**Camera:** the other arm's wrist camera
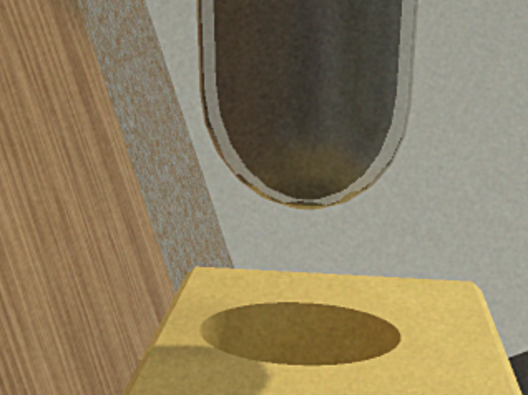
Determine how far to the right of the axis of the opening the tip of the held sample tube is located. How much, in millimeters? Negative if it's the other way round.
0.2

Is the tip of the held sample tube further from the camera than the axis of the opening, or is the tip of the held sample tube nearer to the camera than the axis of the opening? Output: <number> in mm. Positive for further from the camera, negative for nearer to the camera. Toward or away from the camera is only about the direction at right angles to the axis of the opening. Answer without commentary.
-0.3

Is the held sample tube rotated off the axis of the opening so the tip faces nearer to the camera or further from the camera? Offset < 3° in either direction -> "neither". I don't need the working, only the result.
neither

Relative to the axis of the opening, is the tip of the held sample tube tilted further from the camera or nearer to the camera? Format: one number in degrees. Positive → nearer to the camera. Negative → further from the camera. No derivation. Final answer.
0

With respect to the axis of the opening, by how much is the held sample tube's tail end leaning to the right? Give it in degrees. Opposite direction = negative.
0
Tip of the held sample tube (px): [305, 205]
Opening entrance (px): [301, 331]
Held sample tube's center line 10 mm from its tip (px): [306, 85]
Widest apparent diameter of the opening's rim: 201 px
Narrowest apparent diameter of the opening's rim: 62 px
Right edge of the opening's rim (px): [400, 335]
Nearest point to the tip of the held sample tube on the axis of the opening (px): [303, 204]
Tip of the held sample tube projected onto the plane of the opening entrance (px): [302, 332]
